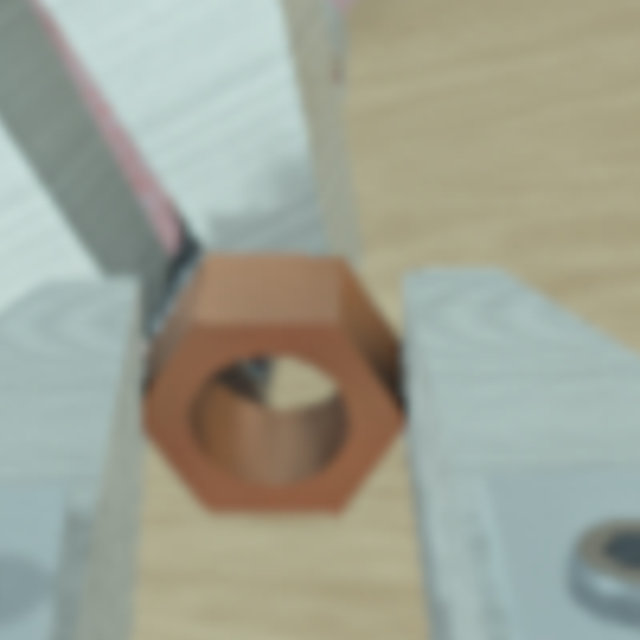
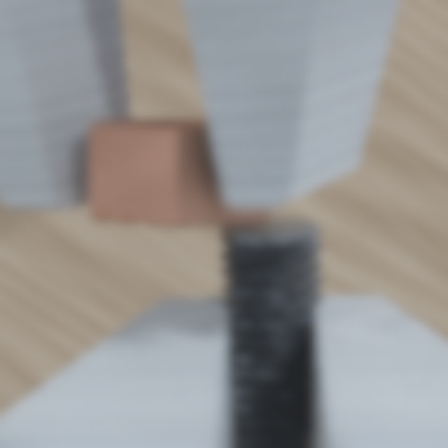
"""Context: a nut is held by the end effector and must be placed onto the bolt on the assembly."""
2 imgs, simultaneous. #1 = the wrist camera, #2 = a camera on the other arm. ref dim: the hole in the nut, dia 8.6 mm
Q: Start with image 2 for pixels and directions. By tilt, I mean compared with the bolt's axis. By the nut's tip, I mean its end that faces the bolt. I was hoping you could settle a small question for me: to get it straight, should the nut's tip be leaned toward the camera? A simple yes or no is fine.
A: No

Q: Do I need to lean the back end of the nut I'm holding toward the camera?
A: Yes.

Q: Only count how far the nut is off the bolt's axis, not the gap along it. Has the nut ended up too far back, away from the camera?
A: No

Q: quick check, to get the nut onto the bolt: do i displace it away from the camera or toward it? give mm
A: away from the camera, 1.7 mm

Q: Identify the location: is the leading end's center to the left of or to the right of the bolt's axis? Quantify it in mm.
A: 6.5 mm left

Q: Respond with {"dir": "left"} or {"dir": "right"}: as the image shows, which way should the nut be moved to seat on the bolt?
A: {"dir": "right"}
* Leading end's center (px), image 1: (278, 347)
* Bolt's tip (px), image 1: (201, 407)
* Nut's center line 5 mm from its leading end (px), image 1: (271, 401)
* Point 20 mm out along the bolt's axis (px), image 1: (154, 630)
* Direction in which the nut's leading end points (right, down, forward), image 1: [0.08, -0.52, 0.85]
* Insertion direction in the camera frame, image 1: [0.09, -0.45, 0.89]
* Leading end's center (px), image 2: (182, 216)
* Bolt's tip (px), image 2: (270, 225)
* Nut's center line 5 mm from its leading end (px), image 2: (183, 148)
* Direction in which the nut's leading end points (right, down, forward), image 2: [-0.02, 0.99, 0.15]
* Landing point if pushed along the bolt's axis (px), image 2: (183, 231)
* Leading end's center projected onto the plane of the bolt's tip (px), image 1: (279, 336)
